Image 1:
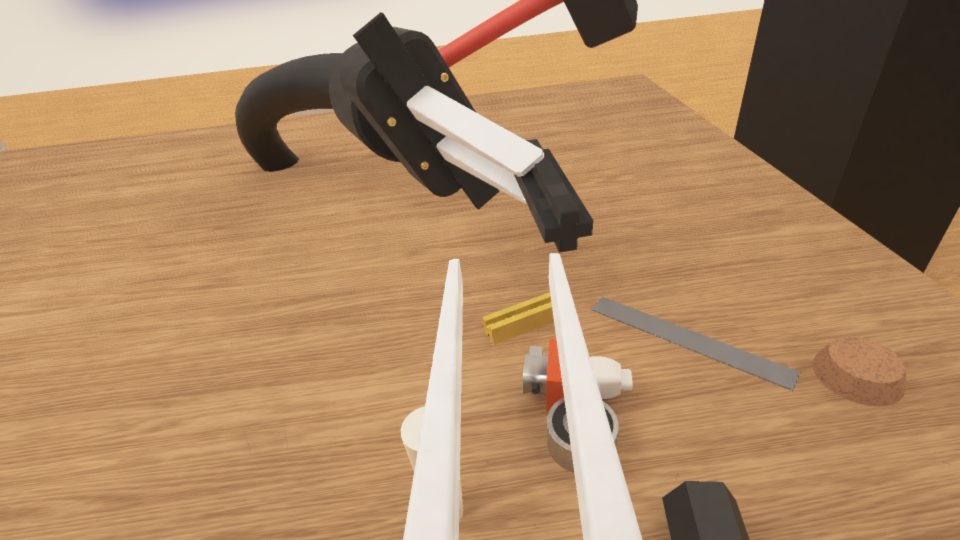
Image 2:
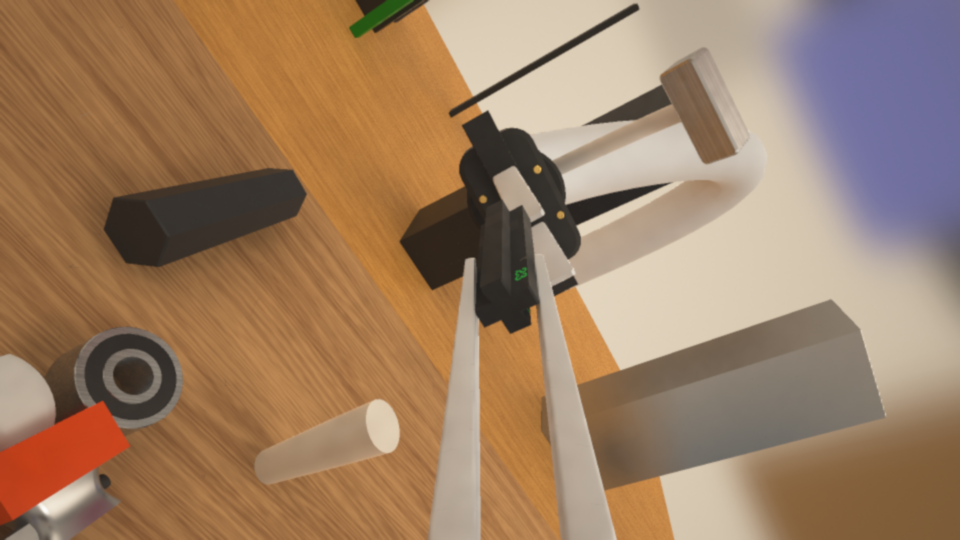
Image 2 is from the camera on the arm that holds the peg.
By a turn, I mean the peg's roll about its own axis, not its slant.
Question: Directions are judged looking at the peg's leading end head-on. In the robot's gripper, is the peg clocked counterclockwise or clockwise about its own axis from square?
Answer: clockwise
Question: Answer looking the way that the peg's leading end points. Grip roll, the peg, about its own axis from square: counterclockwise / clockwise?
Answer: counterclockwise
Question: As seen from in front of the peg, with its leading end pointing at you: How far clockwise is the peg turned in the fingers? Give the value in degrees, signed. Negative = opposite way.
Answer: +25
